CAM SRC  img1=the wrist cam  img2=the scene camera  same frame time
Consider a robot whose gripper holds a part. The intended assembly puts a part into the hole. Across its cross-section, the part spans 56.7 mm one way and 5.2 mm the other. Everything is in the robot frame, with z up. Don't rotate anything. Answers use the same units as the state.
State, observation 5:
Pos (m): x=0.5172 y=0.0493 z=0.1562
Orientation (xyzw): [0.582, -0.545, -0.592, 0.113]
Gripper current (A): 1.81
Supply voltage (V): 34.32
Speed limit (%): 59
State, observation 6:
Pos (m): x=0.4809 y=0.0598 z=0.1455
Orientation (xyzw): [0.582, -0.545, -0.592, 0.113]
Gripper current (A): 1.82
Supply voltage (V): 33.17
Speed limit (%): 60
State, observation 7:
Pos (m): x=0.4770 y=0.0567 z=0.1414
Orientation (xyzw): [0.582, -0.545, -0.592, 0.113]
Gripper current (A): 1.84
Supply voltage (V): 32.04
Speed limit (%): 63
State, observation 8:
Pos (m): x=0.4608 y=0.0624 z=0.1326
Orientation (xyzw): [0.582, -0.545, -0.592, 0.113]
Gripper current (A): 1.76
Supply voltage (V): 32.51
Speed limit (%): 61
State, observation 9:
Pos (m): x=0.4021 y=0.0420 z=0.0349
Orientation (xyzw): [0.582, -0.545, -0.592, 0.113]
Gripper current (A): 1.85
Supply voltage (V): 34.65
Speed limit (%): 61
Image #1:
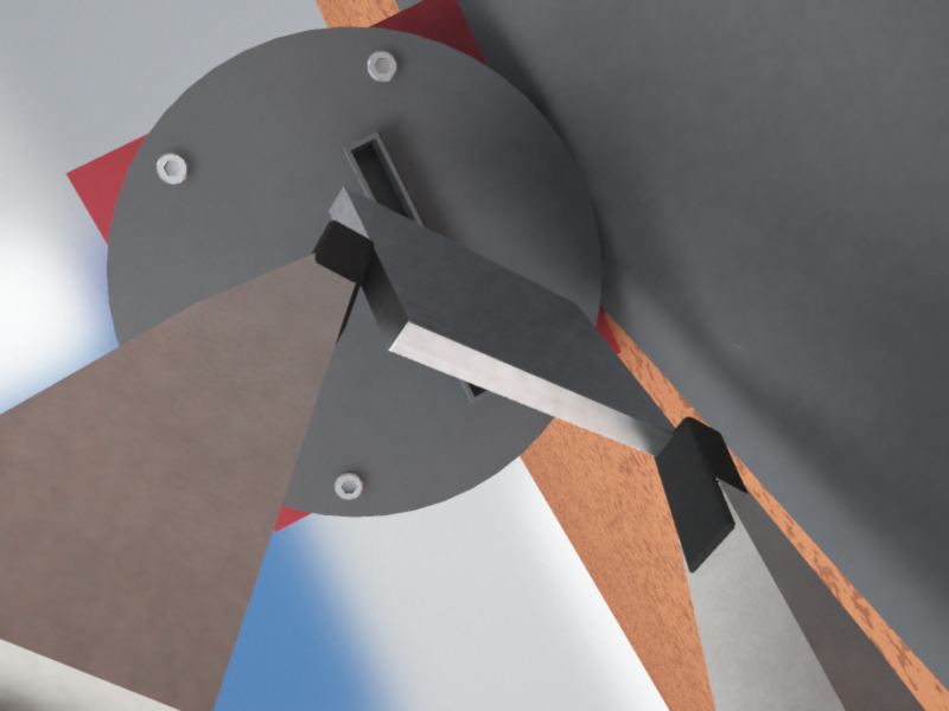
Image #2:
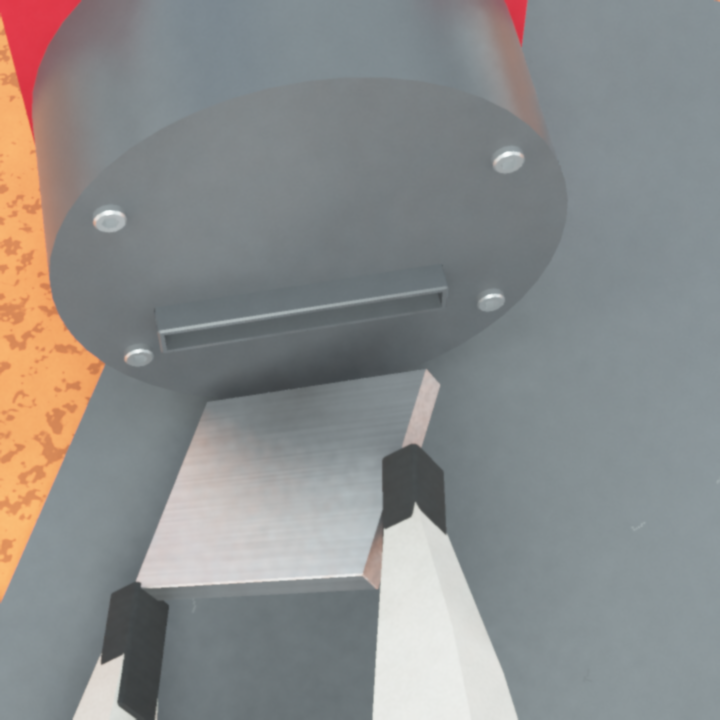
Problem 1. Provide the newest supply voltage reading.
34.65 V
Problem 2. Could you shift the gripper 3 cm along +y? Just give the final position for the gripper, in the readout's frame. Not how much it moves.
x=0.4021 y=0.0720 z=0.0349
